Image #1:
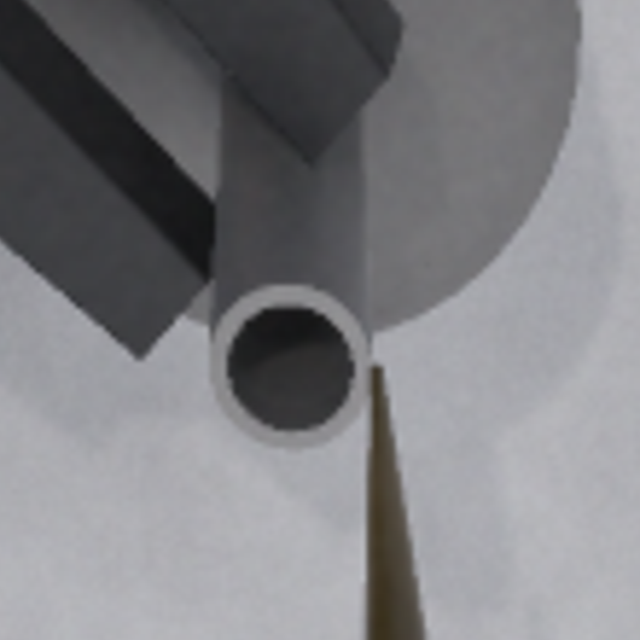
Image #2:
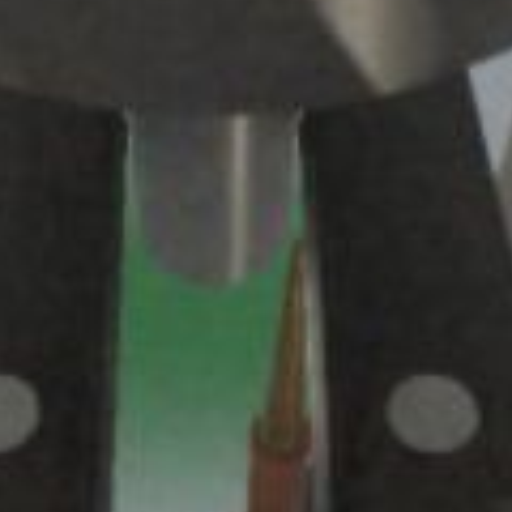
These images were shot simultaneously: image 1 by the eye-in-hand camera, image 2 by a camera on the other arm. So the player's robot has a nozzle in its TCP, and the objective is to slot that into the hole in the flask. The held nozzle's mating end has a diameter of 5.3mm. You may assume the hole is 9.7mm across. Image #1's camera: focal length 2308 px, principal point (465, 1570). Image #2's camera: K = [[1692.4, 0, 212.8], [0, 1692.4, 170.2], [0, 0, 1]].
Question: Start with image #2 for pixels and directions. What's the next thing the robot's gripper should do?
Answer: Move the nozzle 7.2 mm to the left and 2.3 mm toward the viewer. Then slide it straight in.
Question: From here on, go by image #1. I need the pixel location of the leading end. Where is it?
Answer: (376, 371)
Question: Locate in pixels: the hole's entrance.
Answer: (290, 369)
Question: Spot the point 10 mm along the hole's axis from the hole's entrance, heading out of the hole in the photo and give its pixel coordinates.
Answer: (290, 436)
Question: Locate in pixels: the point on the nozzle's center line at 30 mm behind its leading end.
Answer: (393, 603)
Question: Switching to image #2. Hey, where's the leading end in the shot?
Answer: (298, 242)
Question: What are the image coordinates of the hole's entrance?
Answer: (213, 216)
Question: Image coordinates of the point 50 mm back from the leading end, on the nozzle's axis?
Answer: (281, 440)
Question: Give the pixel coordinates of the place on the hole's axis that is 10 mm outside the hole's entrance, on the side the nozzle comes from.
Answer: (213, 271)
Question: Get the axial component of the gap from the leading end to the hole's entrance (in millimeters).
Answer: 8.3 mm
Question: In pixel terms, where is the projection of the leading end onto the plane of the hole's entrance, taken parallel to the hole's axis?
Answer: (303, 196)
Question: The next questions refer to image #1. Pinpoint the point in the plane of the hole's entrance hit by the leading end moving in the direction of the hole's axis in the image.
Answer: (374, 316)
